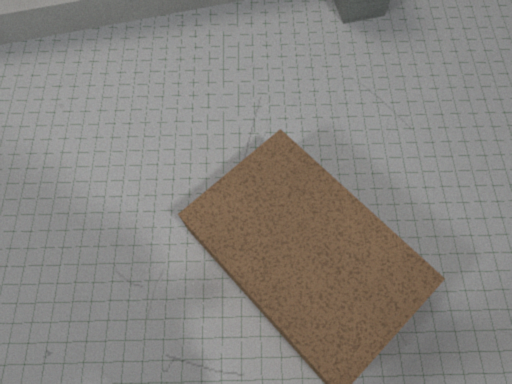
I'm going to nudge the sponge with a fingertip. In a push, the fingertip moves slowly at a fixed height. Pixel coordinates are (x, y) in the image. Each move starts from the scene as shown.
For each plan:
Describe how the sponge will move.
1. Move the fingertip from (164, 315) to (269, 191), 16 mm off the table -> It slides, and turns clockwise by about 45° (seen from above).
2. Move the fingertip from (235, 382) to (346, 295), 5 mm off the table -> It slides, and turns counterclockwise by about 40° (seen from above).
